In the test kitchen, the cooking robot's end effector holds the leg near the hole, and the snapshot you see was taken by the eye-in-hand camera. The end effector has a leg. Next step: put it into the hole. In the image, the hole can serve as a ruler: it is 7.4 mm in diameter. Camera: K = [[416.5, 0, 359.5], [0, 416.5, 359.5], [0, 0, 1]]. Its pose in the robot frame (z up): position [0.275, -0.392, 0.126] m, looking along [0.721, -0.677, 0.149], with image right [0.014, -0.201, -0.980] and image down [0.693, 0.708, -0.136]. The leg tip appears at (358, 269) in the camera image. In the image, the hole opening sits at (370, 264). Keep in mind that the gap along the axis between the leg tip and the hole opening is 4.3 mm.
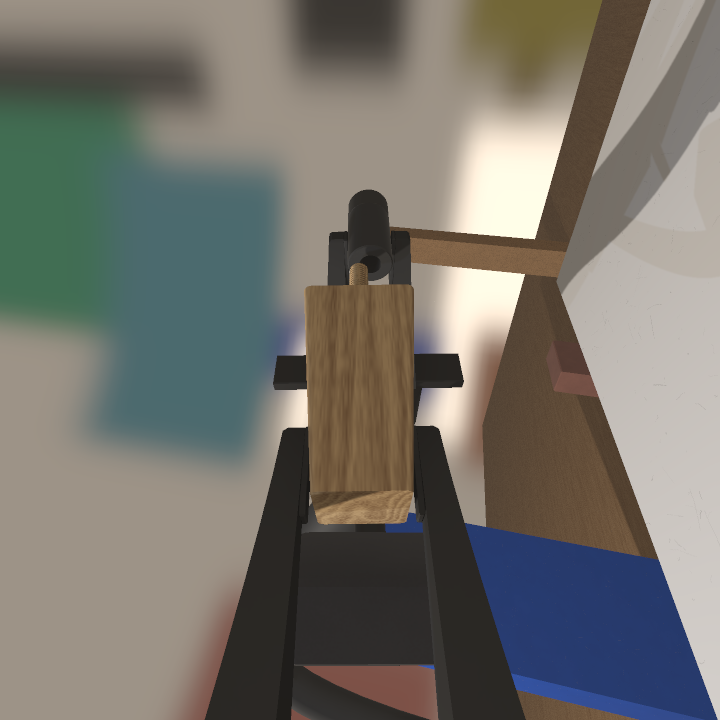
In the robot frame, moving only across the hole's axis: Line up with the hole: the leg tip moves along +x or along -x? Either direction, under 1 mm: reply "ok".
+x
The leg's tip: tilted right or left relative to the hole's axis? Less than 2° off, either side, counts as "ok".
ok
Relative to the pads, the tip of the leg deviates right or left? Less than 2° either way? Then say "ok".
ok
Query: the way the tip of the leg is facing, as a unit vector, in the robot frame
[-0.10, -0.97, 0.21]
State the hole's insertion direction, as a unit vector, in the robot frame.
[-0.10, -0.97, 0.21]
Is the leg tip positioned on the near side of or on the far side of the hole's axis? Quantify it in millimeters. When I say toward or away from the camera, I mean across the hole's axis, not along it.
near side, 1.4 mm
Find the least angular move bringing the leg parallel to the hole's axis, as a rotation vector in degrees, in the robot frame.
[0, 0, 0]
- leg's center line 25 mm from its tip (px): (359, 326)
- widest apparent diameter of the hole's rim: 22 px
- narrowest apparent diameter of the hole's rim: 17 px
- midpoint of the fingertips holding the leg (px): (360, 431)
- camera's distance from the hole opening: 14.2 cm
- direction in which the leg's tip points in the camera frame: [-0.01, -0.78, 0.62]
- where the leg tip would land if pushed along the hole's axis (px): (358, 261)
